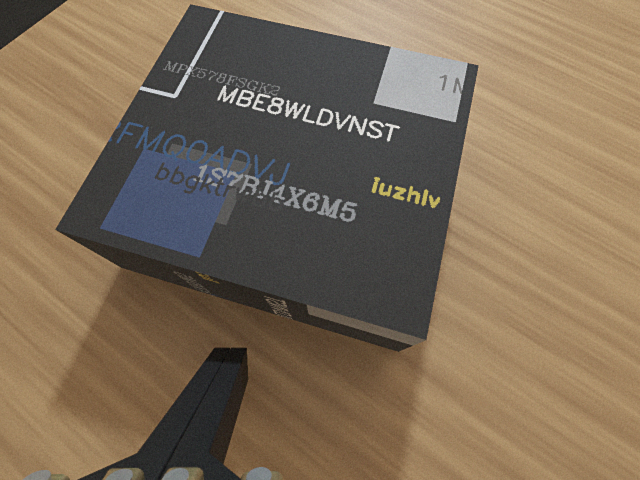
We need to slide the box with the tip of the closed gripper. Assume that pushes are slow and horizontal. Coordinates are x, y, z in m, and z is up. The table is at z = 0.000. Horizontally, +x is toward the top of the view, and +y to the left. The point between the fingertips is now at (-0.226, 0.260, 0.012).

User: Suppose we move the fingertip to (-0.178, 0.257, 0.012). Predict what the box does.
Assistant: It slides, and turns clockwise by about 5° (seen from above).

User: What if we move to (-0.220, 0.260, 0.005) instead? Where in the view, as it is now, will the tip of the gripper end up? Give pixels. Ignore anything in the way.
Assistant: (237, 349)
